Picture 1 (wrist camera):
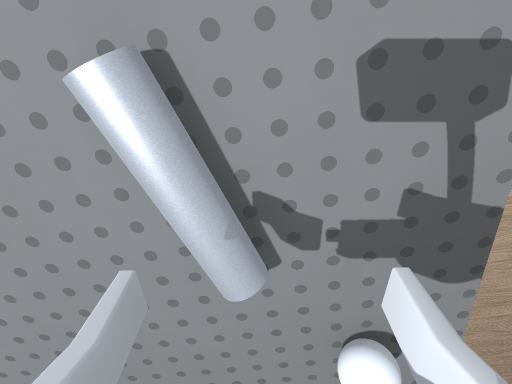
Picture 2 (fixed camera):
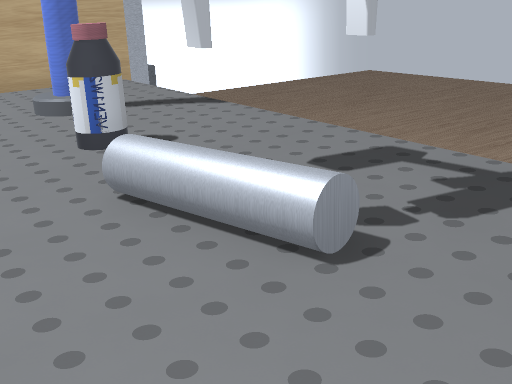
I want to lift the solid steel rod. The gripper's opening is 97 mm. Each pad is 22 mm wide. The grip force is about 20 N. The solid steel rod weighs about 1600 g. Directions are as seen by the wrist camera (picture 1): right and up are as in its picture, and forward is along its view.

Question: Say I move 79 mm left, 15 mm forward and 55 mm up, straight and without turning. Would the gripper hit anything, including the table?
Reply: No.

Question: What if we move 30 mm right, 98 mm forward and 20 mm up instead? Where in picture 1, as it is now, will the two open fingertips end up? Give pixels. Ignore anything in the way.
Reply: (234, 217) and (364, 215)

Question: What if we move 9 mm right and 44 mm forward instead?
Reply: (191, 262) and (365, 260)
